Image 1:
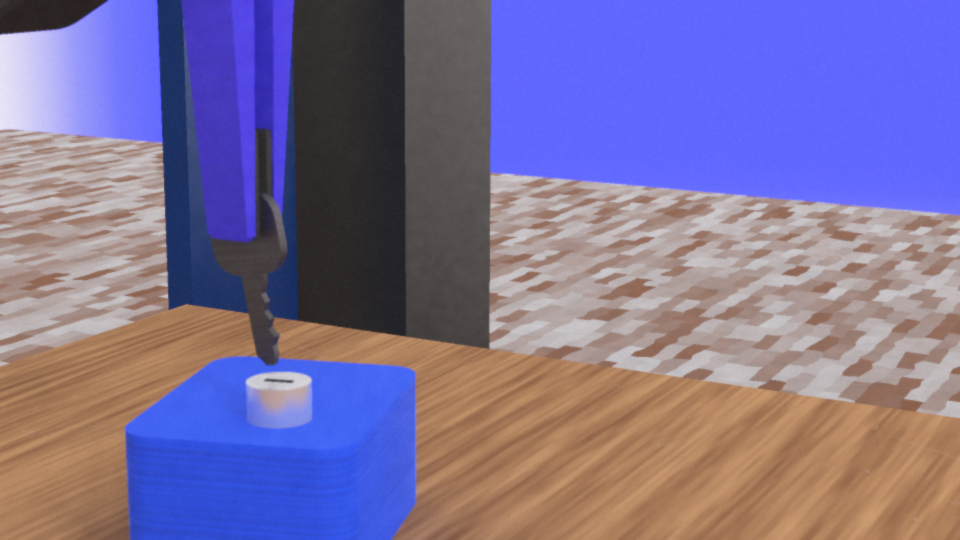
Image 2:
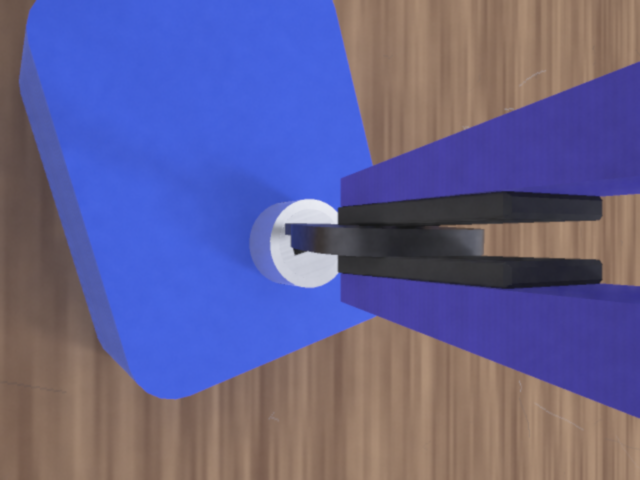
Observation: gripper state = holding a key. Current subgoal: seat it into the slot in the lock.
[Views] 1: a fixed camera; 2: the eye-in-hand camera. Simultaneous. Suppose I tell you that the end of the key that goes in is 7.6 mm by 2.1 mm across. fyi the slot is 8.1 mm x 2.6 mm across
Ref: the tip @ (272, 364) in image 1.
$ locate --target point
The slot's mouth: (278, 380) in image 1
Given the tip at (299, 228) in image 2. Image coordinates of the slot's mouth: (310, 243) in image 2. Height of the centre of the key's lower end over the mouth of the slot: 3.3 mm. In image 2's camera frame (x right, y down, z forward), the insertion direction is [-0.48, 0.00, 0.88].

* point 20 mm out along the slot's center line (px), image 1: (277, 308)
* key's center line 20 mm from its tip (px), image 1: (258, 292)
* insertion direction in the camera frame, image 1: [-0.01, 0.98, 0.22]
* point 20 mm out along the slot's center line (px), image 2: (366, 244)
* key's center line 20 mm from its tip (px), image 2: (338, 233)
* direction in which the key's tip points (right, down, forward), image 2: [-0.33, -0.05, 0.94]
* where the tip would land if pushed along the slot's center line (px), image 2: (292, 228)
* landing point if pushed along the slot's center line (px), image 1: (272, 376)
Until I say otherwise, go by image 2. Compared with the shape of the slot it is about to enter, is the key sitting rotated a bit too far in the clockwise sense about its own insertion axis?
Yes
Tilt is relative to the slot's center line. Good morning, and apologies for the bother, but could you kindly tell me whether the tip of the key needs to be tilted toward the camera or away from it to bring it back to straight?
Toward
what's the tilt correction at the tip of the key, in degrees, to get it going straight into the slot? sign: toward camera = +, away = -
+9°
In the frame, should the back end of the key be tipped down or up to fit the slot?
up
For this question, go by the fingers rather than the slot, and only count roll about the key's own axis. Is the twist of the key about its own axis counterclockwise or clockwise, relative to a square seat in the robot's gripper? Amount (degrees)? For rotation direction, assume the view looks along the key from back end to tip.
0°
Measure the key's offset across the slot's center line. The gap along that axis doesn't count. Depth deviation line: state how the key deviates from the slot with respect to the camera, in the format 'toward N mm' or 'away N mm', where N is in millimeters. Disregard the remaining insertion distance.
toward 4.0 mm
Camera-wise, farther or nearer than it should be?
Nearer
